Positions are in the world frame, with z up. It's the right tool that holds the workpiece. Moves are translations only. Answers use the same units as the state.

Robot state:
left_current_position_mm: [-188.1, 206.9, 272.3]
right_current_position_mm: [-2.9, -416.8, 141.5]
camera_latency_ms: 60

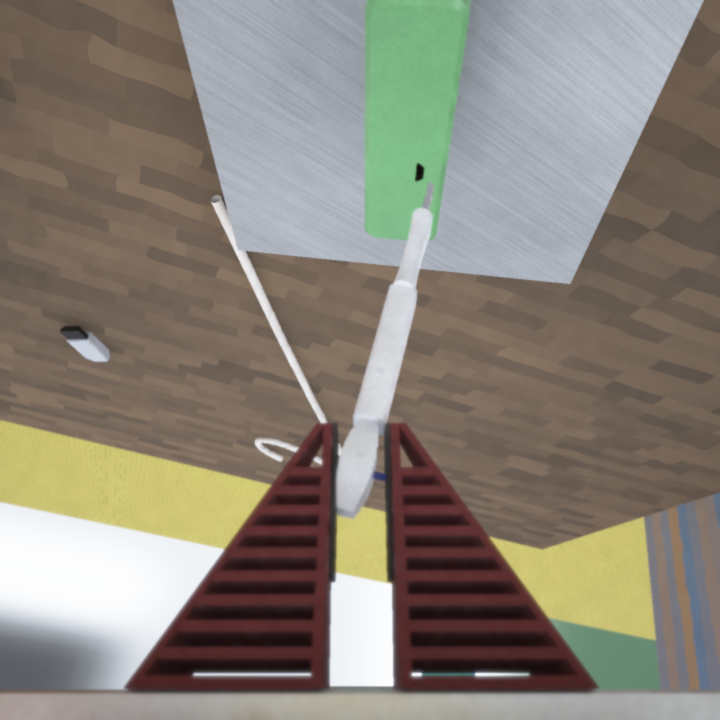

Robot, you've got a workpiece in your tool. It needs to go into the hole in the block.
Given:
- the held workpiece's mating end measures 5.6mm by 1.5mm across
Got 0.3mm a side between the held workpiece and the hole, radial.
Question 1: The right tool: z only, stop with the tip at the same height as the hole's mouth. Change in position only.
[0.0, 0.0, -11.7]
